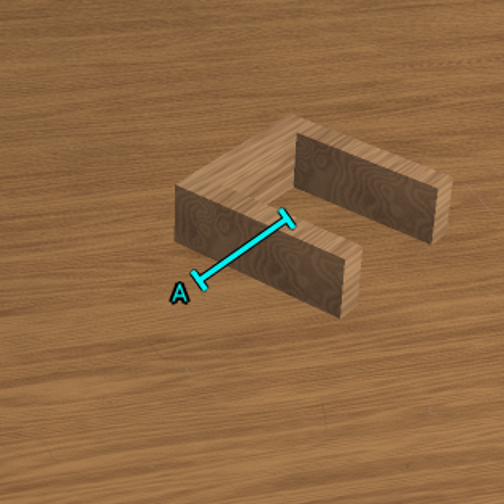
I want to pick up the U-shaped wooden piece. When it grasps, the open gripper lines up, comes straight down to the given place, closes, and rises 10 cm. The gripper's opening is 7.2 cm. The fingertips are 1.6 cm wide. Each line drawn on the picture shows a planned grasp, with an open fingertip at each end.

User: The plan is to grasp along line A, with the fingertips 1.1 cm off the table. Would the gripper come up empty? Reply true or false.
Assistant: false
